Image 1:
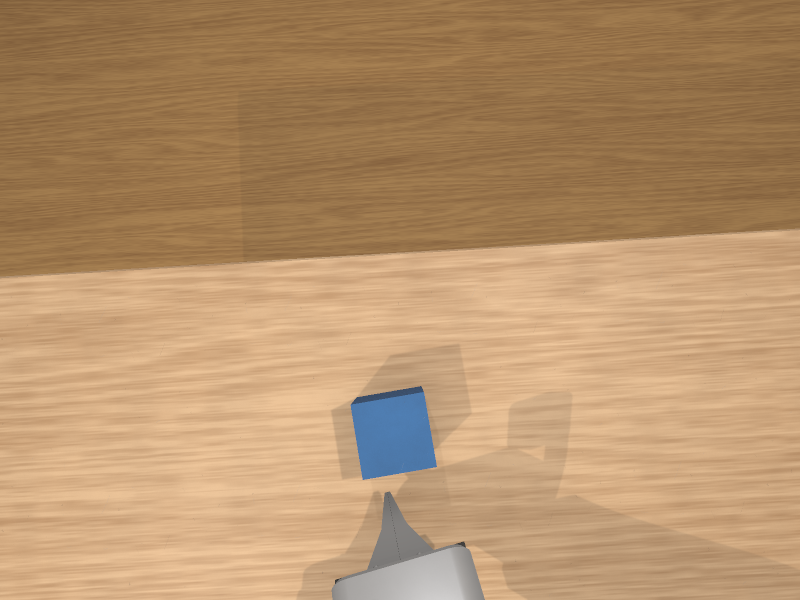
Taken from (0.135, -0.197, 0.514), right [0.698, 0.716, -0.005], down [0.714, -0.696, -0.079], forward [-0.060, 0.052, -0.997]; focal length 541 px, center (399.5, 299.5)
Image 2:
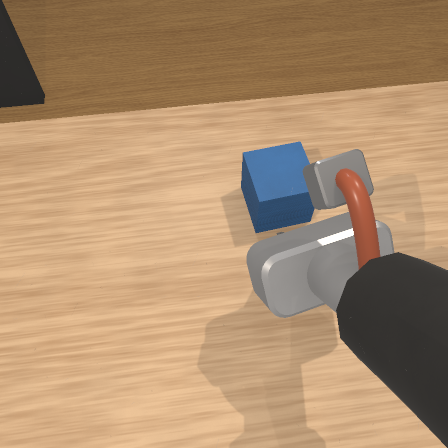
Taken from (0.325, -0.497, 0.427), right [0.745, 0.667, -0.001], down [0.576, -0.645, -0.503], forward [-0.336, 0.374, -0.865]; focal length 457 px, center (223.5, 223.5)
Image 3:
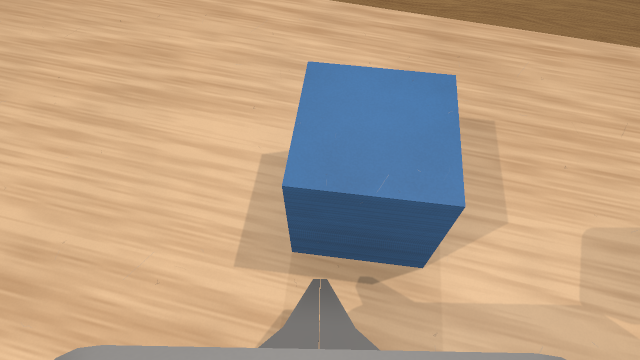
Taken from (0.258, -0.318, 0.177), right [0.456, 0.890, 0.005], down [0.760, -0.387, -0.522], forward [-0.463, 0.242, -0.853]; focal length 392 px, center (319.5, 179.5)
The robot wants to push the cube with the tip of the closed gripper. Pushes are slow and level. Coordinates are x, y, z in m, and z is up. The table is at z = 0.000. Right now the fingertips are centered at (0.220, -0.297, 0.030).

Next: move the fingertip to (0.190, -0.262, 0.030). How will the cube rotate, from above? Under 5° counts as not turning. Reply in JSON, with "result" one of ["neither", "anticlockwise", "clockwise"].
{"result": "neither"}

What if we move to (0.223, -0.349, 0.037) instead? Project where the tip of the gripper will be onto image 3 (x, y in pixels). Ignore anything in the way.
(183, 356)

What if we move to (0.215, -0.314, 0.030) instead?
(274, 293)

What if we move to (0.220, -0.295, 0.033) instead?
(326, 280)
